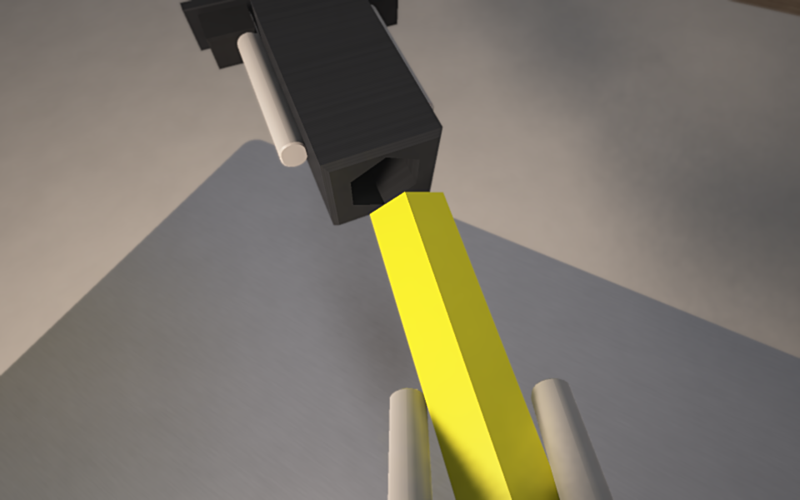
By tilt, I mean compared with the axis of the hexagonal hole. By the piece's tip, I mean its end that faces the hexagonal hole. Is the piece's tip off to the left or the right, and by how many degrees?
The right, 7°

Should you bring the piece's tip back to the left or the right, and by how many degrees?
The left, 7°

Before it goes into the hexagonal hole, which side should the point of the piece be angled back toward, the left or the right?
It should be angled back toward the left.

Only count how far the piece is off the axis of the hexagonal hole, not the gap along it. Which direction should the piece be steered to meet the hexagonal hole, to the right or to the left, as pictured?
It should be steered to the left.

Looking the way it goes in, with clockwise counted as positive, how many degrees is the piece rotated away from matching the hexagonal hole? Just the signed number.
-8

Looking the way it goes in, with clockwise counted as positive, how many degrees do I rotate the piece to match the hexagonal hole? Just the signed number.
+8
